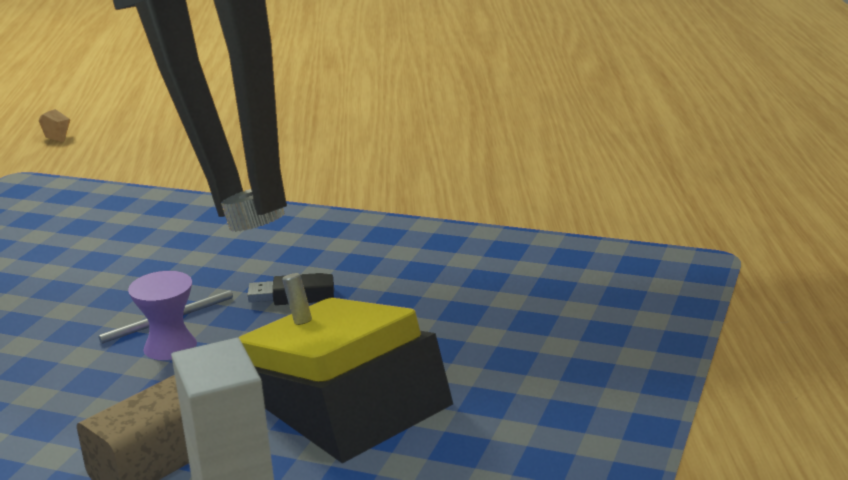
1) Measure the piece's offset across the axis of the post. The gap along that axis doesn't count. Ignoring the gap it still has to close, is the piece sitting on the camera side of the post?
Yes

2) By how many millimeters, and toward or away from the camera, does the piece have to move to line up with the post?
3.8 mm away from the camera.

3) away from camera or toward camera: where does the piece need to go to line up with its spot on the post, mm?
away from camera, 3.8 mm

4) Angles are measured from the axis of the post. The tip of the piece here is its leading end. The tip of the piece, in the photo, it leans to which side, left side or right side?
right

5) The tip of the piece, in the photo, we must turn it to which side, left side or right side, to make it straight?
left

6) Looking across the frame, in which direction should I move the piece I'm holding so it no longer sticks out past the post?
To the right.

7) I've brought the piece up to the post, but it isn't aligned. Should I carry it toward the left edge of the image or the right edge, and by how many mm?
The right edge, 7.4 mm

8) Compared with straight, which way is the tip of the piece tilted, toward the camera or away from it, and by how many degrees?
Away from the camera, 2°
